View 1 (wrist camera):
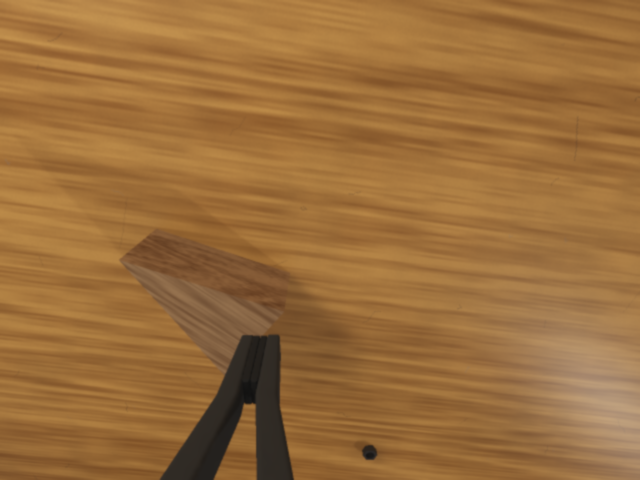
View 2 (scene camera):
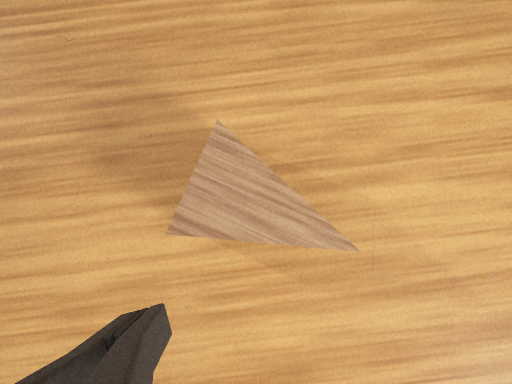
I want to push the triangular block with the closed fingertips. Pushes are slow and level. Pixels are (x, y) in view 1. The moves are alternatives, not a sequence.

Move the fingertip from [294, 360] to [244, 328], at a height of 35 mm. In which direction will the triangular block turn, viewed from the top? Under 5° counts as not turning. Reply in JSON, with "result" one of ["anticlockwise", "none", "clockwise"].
{"result": "none"}

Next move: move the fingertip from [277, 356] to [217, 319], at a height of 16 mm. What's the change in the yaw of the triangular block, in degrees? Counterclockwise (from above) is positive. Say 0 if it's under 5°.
-33

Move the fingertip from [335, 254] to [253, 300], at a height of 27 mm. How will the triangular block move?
It slides, and turns clockwise by about 20° (seen from above).

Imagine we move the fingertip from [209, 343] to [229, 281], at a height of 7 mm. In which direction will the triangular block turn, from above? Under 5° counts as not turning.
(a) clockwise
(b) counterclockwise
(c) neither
b

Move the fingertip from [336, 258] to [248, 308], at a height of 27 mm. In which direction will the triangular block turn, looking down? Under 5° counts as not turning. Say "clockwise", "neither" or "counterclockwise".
clockwise

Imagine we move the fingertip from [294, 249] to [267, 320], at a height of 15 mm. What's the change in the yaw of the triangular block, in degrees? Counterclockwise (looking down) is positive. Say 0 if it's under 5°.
-44
